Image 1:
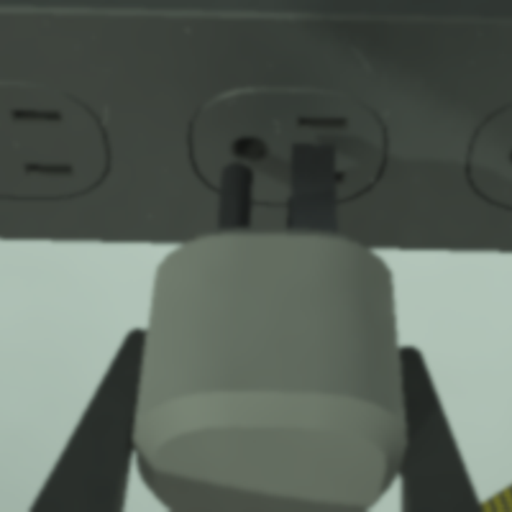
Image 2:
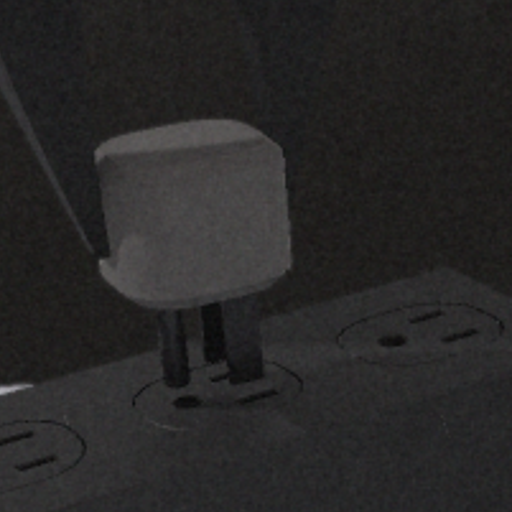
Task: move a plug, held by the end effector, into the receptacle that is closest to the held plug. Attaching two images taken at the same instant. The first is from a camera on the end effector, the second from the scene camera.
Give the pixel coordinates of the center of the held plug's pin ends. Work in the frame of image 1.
[276, 171]

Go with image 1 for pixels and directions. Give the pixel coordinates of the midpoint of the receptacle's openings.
[287, 150]

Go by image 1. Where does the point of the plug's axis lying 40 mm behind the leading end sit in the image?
[269, 452]

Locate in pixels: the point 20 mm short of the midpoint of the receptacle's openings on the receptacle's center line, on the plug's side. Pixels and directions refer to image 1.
[282, 268]

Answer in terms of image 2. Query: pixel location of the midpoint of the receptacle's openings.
[217, 393]

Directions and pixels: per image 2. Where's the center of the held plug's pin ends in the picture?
[207, 376]

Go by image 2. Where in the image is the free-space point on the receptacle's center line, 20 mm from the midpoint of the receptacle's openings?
[203, 290]

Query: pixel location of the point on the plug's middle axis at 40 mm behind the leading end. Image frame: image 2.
[183, 159]

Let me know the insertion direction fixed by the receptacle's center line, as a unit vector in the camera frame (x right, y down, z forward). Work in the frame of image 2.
[0.13, 0.86, 0.49]

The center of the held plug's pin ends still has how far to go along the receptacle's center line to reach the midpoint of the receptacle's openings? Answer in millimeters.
4 mm

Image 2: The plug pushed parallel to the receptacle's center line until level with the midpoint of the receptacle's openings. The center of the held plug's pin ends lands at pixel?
[210, 395]

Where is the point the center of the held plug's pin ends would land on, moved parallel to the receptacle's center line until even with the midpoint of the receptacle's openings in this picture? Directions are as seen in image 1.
[277, 151]

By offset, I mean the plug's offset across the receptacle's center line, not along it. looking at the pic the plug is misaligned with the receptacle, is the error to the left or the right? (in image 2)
to the left

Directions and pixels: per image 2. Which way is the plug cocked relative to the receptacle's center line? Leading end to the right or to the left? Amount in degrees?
left, 1°

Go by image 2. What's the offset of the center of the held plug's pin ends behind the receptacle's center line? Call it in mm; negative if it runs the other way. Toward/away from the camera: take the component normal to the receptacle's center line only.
-1

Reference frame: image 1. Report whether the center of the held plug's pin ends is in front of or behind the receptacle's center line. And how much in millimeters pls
0 mm

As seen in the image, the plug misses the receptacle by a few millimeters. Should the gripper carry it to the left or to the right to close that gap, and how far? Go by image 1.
To the right, 2 mm

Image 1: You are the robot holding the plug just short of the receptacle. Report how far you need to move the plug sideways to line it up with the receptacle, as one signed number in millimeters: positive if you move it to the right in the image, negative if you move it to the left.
+2 mm
